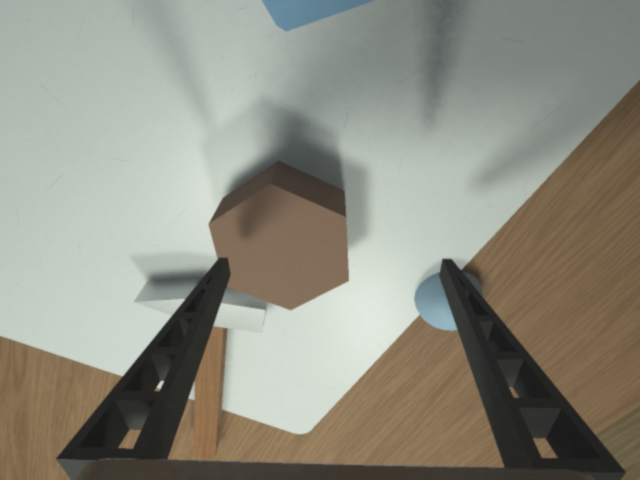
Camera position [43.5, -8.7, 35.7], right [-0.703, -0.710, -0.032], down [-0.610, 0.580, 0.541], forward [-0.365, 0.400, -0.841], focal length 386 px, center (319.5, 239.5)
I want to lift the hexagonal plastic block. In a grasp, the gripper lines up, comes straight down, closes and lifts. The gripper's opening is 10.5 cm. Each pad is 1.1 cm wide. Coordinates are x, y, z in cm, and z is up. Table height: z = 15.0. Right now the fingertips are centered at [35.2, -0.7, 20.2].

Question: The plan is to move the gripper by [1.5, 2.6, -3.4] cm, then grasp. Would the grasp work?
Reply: Yes.
